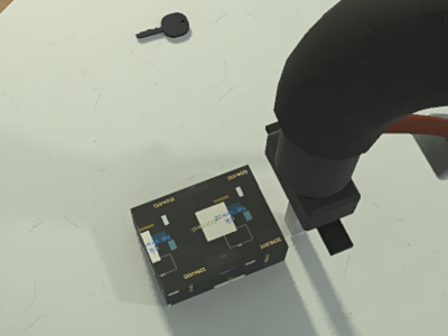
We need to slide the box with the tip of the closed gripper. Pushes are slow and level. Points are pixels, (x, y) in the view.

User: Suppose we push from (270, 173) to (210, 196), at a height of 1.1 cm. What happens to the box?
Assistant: It slides, and turns counterclockwise by about 20° (seen from above).
